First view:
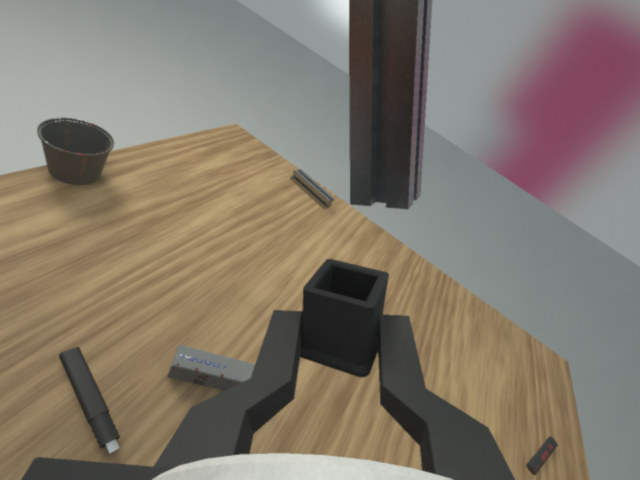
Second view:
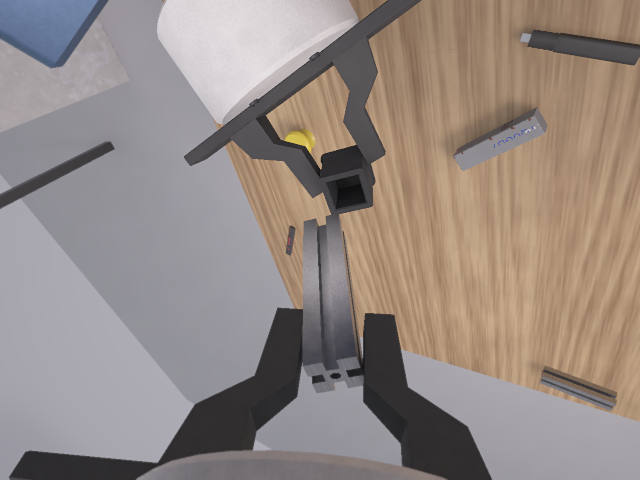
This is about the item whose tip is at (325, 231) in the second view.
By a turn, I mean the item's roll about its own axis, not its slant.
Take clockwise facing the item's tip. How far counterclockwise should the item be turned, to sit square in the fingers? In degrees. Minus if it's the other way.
13.9

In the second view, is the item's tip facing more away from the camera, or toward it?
away
